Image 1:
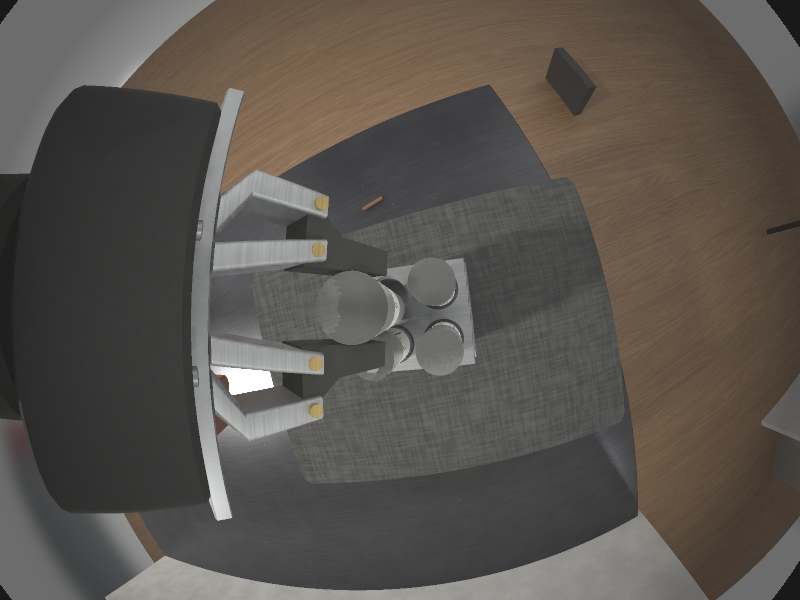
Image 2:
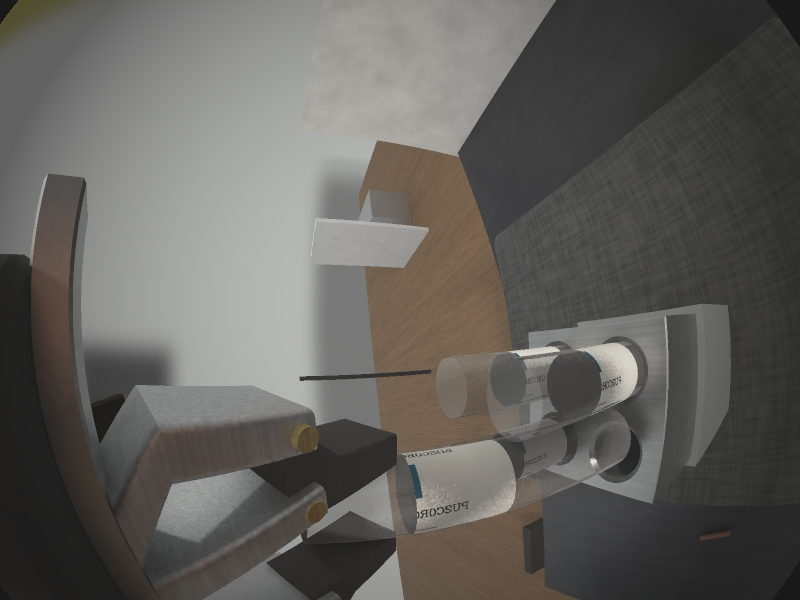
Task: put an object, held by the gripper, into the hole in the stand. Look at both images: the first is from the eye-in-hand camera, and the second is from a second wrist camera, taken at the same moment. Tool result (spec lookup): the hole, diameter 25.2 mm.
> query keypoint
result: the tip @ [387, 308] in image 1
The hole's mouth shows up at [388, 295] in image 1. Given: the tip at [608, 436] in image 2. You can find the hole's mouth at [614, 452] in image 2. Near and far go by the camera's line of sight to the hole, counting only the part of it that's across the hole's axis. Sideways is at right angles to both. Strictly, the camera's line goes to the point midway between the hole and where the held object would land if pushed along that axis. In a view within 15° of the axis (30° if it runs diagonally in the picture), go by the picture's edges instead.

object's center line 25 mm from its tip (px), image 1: [383, 308]
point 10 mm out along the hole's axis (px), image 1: [385, 294]
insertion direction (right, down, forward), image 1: [0.20, 0.01, 0.98]
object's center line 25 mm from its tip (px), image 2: [568, 453]
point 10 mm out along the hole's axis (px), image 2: [602, 460]
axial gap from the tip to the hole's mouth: 7.4 mm
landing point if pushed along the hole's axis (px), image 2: [617, 431]
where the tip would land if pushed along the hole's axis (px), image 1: [389, 308]
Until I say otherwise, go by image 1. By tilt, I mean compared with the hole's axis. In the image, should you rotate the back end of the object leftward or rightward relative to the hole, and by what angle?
Leftward, 7°
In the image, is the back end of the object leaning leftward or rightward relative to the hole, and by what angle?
Rightward, 7°
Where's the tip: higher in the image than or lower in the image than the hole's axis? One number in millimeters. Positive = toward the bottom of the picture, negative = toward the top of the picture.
9.8
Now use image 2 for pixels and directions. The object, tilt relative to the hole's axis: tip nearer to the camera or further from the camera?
nearer
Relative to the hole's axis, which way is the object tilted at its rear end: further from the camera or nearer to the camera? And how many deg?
further, 5°
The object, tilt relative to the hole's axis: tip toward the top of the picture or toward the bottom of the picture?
down
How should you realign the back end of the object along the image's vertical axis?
Tilt it down
